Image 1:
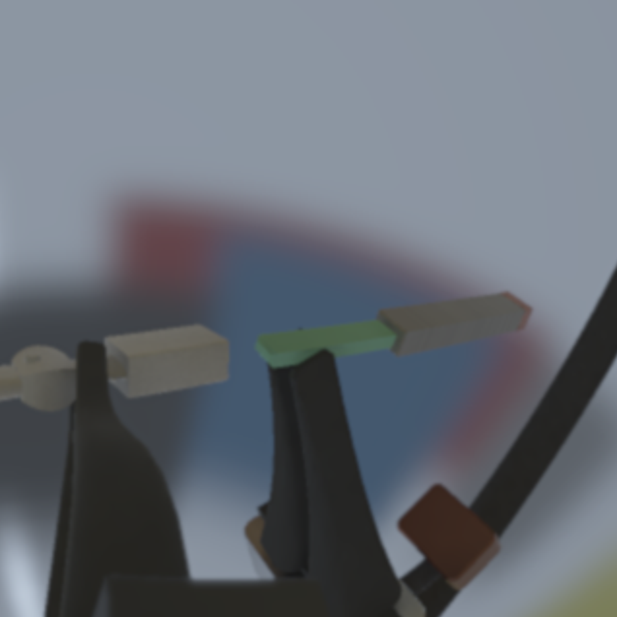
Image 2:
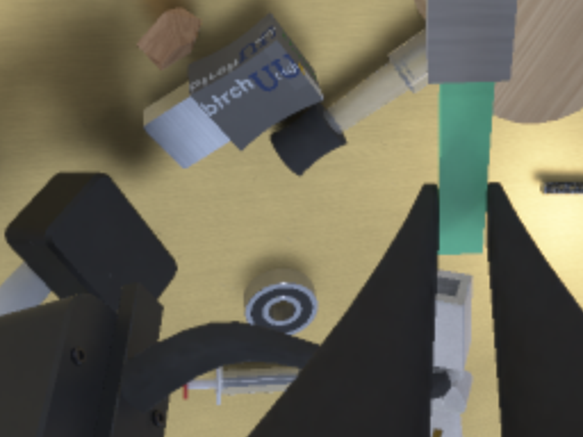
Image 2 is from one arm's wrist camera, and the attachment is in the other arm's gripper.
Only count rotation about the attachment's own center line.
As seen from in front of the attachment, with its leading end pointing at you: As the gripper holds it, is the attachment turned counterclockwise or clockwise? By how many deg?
Clockwise, 17°
